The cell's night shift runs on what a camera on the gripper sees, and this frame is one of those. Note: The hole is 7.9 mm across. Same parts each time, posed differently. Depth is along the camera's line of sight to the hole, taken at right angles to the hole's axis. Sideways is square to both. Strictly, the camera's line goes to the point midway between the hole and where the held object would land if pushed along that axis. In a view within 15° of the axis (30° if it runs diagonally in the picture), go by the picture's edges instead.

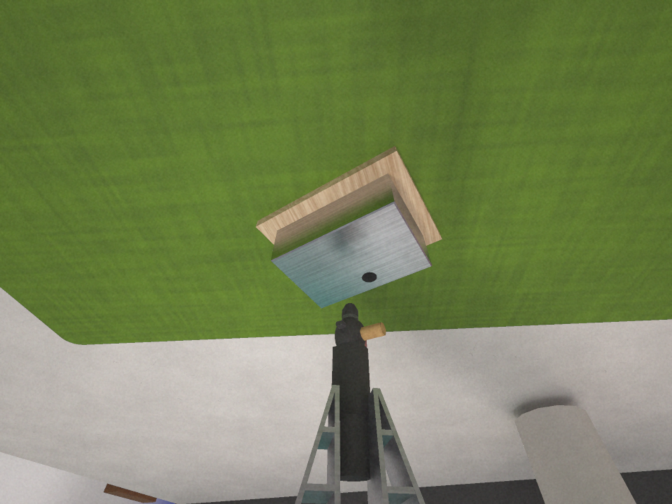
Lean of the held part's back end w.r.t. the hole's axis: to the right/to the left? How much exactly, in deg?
2° left

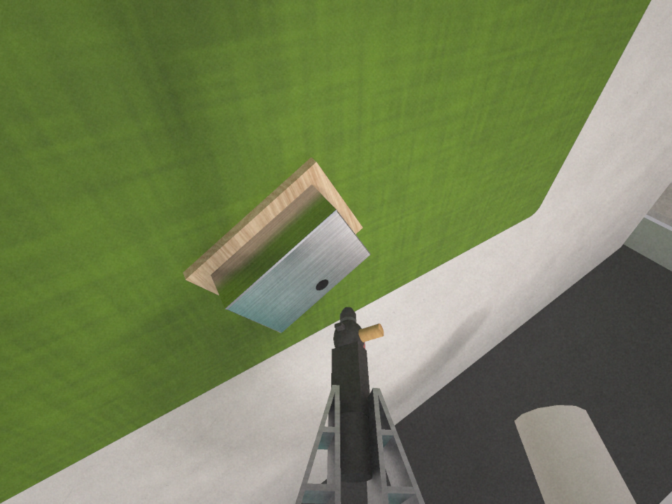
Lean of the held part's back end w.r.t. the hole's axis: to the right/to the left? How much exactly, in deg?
28° left

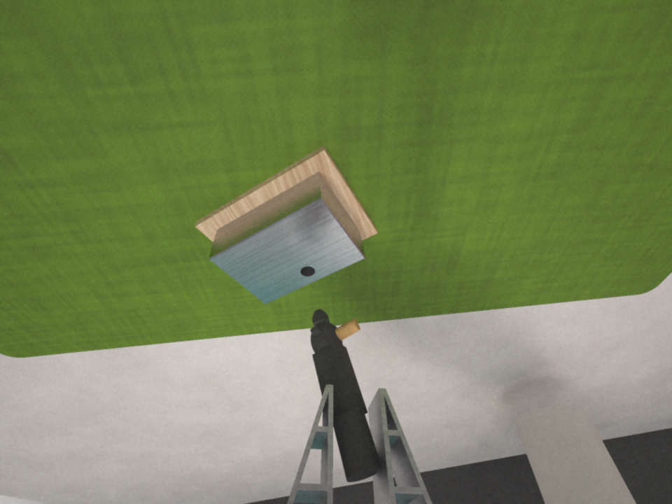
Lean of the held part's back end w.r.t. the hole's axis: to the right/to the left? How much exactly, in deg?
10° right

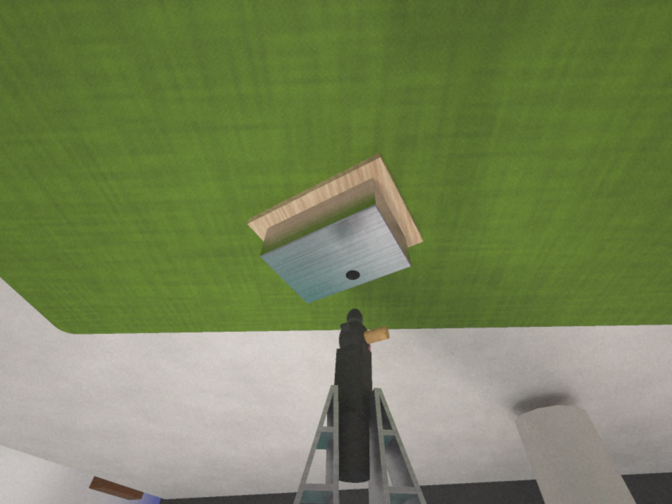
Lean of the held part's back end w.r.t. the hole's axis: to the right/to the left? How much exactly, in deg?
3° left

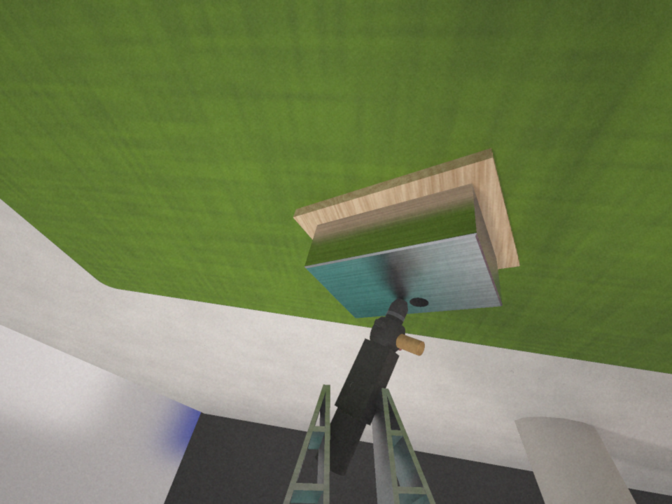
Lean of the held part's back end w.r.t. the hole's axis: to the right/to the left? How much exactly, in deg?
18° left

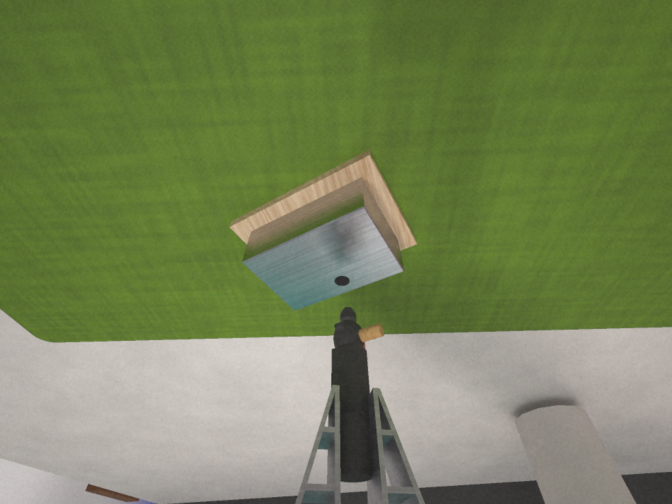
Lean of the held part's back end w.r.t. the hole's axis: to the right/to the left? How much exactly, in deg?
0°
